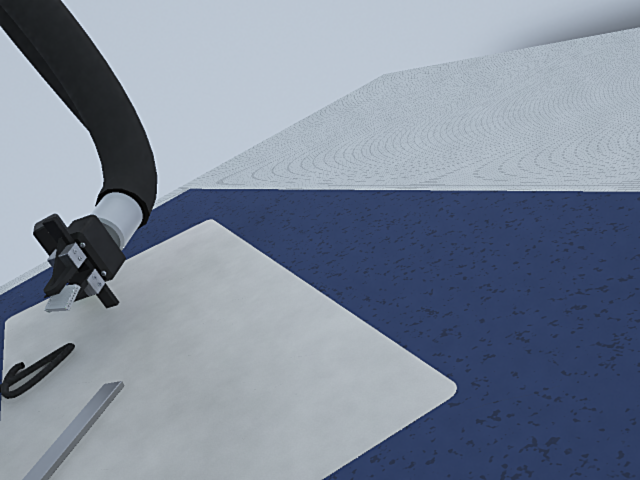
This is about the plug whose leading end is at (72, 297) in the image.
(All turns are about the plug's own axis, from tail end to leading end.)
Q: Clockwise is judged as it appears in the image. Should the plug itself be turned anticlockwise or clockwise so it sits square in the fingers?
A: clockwise
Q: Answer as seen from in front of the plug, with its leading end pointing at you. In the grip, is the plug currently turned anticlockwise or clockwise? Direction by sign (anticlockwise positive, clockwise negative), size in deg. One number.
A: 19
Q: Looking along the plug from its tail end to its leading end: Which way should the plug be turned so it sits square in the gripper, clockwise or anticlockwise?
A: anticlockwise
